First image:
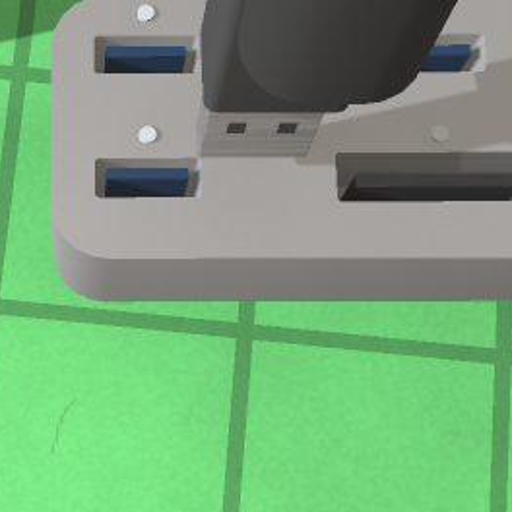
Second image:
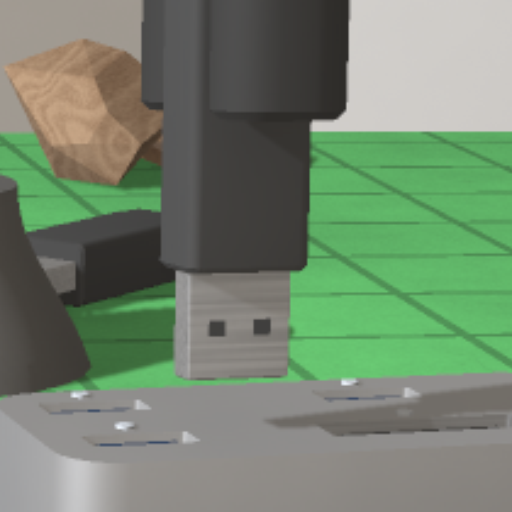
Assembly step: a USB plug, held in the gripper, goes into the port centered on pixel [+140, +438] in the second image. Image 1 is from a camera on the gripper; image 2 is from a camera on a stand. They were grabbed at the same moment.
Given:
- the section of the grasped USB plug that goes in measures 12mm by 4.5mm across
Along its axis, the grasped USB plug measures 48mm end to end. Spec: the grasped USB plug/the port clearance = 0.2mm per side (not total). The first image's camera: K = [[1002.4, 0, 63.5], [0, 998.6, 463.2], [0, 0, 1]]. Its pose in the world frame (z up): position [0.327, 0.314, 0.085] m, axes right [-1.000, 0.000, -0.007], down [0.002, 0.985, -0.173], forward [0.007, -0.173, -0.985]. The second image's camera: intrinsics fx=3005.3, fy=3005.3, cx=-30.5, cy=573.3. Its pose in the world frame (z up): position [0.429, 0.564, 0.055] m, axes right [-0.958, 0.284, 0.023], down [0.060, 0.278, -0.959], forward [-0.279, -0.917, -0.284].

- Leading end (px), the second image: (230, 376)
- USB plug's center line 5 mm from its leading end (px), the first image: (259, 113)
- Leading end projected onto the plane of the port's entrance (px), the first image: (241, 166)
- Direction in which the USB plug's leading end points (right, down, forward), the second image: [0.00, 0.98, 0.20]
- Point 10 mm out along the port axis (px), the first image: (155, 135)
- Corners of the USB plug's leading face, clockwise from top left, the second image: (173, 375), (273, 372), (288, 377), (187, 381)
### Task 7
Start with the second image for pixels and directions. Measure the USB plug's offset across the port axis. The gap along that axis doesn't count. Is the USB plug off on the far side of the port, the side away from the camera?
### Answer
Yes
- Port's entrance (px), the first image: (148, 177)
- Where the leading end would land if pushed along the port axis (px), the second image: (228, 431)
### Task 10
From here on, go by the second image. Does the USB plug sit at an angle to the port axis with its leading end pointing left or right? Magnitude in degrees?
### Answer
1° right
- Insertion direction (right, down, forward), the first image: [0.01, 0.17, 0.98]
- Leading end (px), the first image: (250, 140)
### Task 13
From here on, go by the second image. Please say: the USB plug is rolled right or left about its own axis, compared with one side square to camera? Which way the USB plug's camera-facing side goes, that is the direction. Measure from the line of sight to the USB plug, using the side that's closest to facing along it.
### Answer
Right
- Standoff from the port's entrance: 6.3 mm
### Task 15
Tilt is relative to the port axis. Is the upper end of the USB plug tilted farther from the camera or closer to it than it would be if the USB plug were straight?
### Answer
farther
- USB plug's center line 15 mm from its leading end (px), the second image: (233, 241)
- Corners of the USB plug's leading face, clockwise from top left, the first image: (195, 122), (304, 122), (306, 158), (197, 158)
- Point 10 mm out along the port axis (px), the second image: (144, 349)
